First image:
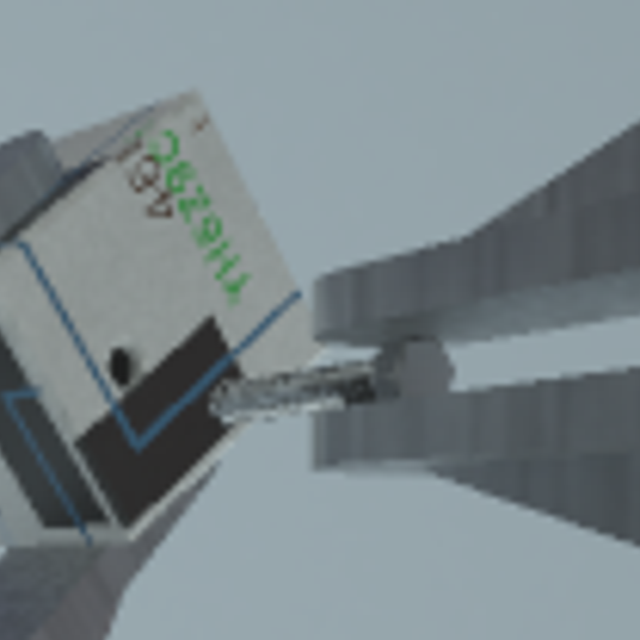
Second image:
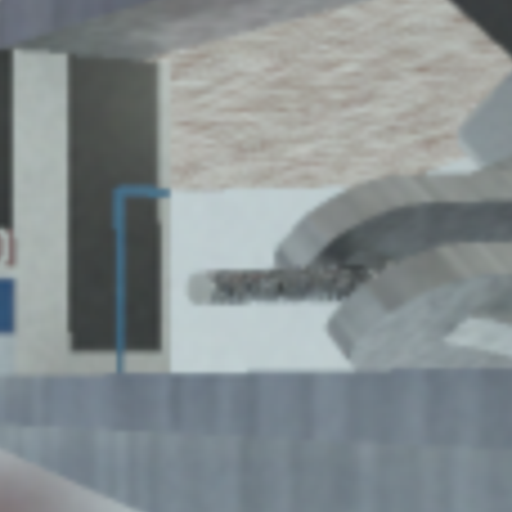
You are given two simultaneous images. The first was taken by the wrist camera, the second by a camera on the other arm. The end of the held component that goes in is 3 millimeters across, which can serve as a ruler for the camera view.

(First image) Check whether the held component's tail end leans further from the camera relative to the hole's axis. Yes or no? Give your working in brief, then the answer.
If it were straight, the held component would be seen about 44° from end-on
It's seen about 41° from end-on
Its tail end leans 44 - 41 = 3° nearer to the camera, so its tip points further from the camera
=> no
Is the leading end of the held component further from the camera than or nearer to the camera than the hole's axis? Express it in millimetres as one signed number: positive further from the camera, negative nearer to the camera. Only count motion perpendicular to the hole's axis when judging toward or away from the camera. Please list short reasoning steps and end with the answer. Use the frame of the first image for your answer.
The first image: tip at [226, 403], hole at [128, 366]
The second image: tip at [199, 288], hole at [102, 243]
Let g be the gap along the axis, d the offset away from the first image's camera, and s the offset downward in the first image
s ≈ 3.6 mm
In the first image it looks 6.3 mm out along the axis: 0.66 g + 0.75 d - 0.02 s = 6.3
In the second image it looks 7.4 mm out along the axis: 0.74 g - 0.53 d + 0.4 s = 7.4
Solving: g = 8.7 mm, d = 0.9 mm
=> 0.9
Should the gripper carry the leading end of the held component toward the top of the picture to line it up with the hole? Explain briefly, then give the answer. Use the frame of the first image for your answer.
Tip at [226, 403], hole at [128, 366]
Gap along the axis ≈ 8.7 mm
Pushed straight in, it lands at [143, 413]
Its miss has a component of 48.8 px toward the bottom of the picture
Scale that way ≈ 13.5 px/mm
Offset = 48.8 / 13.5 = 3.6 mm
=> yes
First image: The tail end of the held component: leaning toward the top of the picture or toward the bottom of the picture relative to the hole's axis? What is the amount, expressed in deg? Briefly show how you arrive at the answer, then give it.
Tip at [226, 403]
10 mm back along its center line: [329, 388]
If it were straight, that would be at [336, 390]
The difference has a component of 3.3 px toward the top of the picture
At about 15.47 px/mm, that's 3.3 / 15.47 = 0.2 mm
Its tail end leans asin(0.2 / 10) = 1° that way, so its tip points toward the bottom of the picture
=> 1° up
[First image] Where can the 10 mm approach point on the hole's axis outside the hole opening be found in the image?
[225, 351]
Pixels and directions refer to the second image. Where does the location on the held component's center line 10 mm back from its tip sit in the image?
[300, 284]
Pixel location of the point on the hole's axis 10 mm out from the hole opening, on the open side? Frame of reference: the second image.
[202, 246]
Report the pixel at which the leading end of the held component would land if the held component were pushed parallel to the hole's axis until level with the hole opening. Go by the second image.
[111, 286]
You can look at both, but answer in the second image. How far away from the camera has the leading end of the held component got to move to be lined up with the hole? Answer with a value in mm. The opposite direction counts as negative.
1.4
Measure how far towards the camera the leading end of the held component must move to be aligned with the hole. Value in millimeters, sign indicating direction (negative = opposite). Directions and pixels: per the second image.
-1.4
